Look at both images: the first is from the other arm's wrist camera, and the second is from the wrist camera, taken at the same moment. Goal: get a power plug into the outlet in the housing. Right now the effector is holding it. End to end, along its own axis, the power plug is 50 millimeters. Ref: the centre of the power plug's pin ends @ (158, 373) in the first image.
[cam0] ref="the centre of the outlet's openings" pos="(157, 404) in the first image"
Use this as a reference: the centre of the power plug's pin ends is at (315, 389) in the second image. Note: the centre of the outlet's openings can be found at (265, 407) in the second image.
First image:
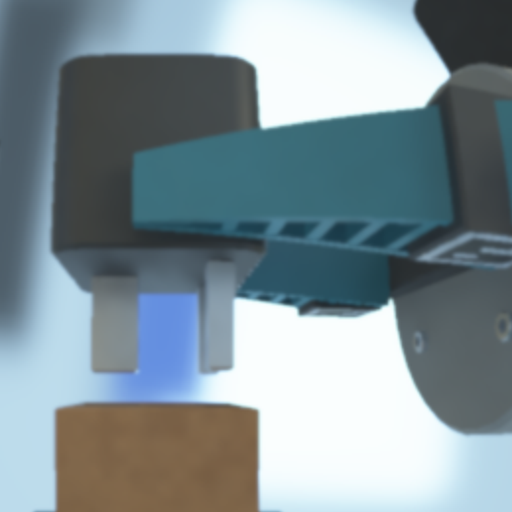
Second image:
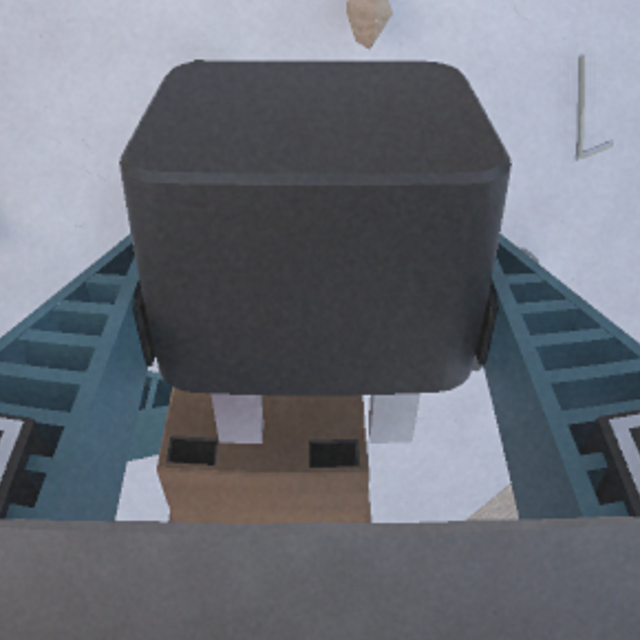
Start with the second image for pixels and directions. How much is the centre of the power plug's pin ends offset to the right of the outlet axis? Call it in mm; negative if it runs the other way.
8

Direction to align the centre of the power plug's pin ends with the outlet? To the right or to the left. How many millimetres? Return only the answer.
8 mm left

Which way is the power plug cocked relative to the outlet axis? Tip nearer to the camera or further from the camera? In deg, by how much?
0°
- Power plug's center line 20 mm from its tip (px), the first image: (158, 259)
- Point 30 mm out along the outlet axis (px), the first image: (157, 218)
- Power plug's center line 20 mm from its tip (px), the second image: (315, 298)
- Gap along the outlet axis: 5 mm
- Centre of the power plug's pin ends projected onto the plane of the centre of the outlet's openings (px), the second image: (315, 408)
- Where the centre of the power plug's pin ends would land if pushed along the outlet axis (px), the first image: (158, 402)
